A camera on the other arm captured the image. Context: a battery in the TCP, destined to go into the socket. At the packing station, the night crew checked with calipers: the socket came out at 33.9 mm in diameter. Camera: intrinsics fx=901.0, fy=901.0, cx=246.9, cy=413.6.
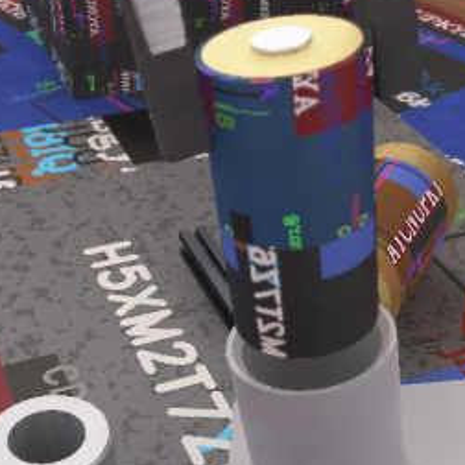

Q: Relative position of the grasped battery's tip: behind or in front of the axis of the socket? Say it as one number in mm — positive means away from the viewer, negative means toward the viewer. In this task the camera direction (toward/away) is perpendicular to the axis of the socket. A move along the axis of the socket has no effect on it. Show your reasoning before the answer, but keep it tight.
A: Tip at (306, 314), socket at (310, 337)
Gap along the axis ≈ 9.4 mm
Pushed straight in, it lands at (311, 346)
Its miss has a component of 8.9 px toward the viewer
Scale that way ≈ 2.6 px/mm
Offset = 8.9 / 2.6 = 3.4 mm
Final answer: -3.4
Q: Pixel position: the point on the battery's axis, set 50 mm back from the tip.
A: (286, 102)
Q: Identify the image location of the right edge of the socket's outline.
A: (381, 327)
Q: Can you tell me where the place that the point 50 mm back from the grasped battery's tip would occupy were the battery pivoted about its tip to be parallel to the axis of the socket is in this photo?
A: (275, 105)
